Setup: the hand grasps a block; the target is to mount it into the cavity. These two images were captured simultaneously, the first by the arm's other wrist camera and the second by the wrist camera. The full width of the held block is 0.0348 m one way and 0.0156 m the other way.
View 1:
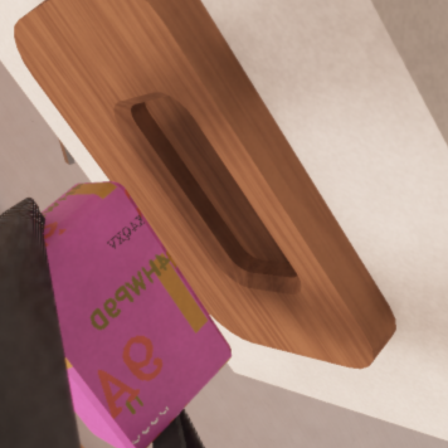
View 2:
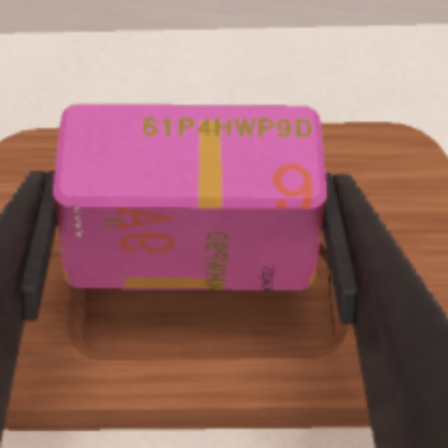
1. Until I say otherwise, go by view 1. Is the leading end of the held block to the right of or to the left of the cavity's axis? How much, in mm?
2.1 mm right
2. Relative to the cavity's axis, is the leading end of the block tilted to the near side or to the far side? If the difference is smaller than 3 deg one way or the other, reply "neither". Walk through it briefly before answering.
Leading end at (157,267)
10 mm back along its center line: (112,309)
If it were straight, that would be at (113,311)
The difference has a component of 0.4 px to the near side
At about 1.69 px/mm, that's 0.4 / 1.69 = 0.2 mm
Its rear end leans asin(0.2 / 10) = 1° that way, so its leading end points to the far side
Answer: neither
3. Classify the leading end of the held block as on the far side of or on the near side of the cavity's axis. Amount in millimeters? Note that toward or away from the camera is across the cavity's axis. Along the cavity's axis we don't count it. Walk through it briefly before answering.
View 1: leading end at (157,267), cavity at (206,199)
View 2: leading end at (189,240), cavity at (206,286)
Let g be the gap along the axis, d the offset away from view 1's camera, and s the offset to the right in view 1
s ≈ 2.1 mm
In view 1 it looks 13.1 mm out along the axis: 0.9 g + 0.44 d = 13.1
In view 2 it looks 6.3 mm out along the axis: 0.47 g + 0.83 d - 0.3 s = 6.3
Solving: g = 14.5 mm, d = 0.1 mm
Answer: 0.1 mm to the far side
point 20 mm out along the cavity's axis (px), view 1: (124,282)
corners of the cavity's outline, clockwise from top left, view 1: (116,114), (173,100), (298,287), (232,278)
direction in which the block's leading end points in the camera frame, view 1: [0.68, -0.61, 0.40]
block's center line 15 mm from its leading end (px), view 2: (190,182)
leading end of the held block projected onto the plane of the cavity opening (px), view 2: (193,290)
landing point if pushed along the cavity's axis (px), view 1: (215,208)
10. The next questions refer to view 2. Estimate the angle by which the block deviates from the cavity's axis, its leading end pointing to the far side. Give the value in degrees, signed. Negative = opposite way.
0
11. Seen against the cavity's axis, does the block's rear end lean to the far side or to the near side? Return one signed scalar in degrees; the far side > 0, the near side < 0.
0
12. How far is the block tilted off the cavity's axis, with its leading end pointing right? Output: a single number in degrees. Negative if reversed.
-3
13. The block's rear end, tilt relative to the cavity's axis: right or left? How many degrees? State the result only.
3 deg right
